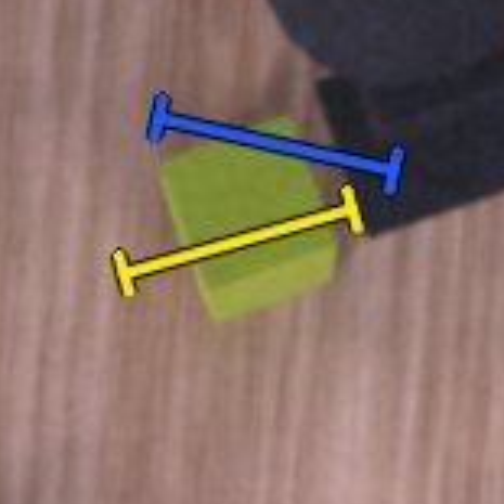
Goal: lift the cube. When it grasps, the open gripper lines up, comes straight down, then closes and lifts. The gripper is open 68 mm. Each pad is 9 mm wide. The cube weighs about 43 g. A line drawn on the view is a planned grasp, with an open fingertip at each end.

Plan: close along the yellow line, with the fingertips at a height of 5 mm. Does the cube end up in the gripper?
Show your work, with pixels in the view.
Open fingertips: (124, 273) and (352, 209)
Way in: clear.
The fingers overlap it by 31 mm from their tips.
Width at the pads: 36 mm
Once gripped, the pads press on it head-on.
Weight: about 43 g
Center of mass: (249, 224), 1 mm horizontally from the middle of where it's gripped
The pads can hold that.
Answer: Yes.
